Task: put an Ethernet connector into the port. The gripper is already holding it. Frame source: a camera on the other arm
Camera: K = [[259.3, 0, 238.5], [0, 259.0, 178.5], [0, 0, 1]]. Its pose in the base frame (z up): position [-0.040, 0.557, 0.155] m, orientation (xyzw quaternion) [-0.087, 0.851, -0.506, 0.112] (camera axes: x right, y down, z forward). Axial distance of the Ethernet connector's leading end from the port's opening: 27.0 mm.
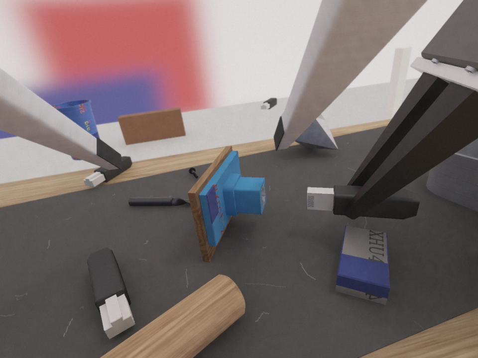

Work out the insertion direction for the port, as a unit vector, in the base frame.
[1.00, 0.00, 0.00]
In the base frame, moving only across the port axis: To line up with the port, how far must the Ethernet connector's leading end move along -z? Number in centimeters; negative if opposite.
0.00
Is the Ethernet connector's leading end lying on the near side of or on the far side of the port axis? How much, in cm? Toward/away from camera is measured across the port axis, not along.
Hard to tell from this view: somewhere between 0.30 cm to the near side and 1.10 cm to the far side. I'd look again from closer, or from another side.
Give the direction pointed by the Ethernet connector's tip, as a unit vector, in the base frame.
[1.00, 0.00, 0.00]
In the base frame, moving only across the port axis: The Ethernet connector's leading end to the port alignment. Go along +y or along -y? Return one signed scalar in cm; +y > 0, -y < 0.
0.00
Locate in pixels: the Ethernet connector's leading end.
[307, 198]
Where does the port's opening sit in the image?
[263, 195]
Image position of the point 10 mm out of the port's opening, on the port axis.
[278, 196]
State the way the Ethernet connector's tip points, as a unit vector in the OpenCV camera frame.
[-0.96, -0.03, 0.28]
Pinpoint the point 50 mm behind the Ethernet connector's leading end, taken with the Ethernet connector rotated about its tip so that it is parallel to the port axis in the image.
[400, 203]
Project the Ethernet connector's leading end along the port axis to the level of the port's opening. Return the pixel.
[263, 195]
